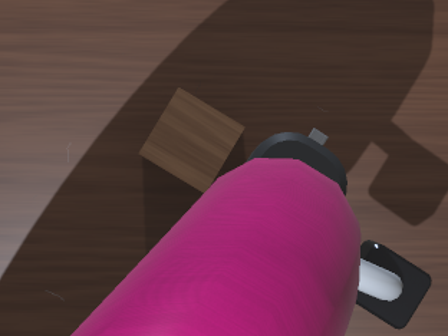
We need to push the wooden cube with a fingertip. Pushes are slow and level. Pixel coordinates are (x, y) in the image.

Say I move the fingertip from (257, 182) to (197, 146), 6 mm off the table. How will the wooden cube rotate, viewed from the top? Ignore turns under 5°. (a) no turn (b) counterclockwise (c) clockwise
a
